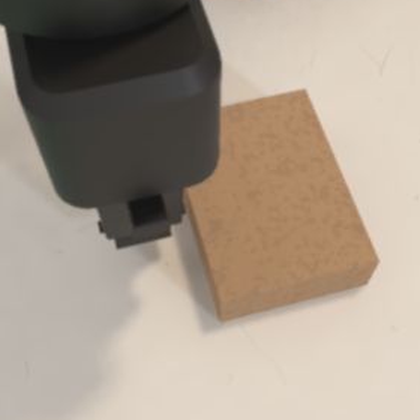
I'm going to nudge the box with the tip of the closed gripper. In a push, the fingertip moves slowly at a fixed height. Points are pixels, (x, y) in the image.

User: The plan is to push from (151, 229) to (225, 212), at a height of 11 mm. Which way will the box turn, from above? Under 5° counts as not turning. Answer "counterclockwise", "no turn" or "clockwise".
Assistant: no turn
